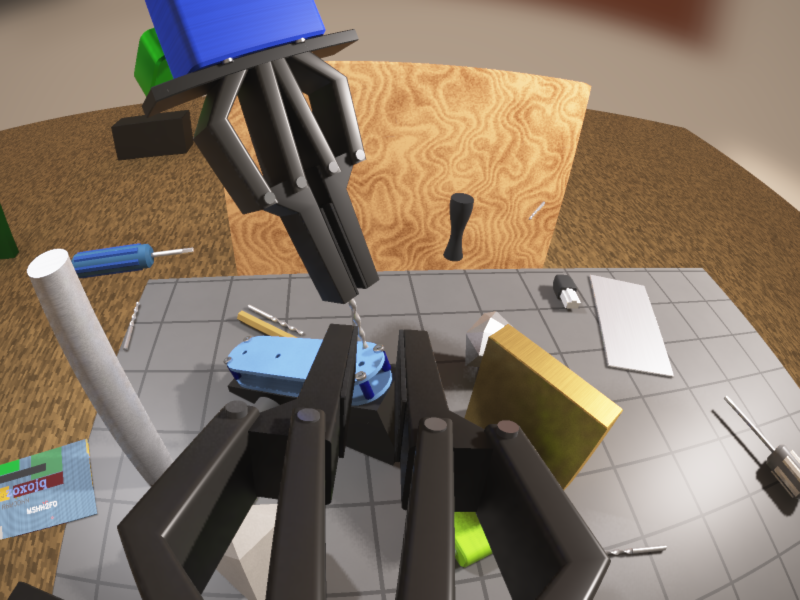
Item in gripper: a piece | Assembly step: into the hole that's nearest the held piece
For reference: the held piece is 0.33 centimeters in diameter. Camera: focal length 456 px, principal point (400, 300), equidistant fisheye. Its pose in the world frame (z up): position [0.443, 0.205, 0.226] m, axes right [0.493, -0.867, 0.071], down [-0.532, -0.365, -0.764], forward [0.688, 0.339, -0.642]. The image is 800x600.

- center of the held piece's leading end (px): (365, 348)
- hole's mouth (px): (361, 363)
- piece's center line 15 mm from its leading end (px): (357, 321)
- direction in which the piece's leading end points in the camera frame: [0.21, 0.87, 0.45]
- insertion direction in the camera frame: [0.27, 0.82, 0.50]
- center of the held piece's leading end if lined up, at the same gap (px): (355, 350)
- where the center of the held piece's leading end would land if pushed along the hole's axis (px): (370, 361)

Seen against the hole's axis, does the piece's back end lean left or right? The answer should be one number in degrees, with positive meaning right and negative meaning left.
5

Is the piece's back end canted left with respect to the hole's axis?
no

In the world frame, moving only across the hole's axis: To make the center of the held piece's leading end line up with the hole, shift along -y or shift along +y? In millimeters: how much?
4.1 mm +y

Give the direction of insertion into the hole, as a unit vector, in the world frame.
[0.04, -0.37, -0.93]

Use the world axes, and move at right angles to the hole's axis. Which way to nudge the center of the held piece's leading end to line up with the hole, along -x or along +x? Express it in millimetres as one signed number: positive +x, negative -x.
-2.5

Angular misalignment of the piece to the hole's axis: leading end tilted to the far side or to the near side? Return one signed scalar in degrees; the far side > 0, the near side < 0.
-3

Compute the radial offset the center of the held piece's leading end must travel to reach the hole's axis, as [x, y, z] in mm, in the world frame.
[-2.5, 4.1, -1.7]
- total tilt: 6°
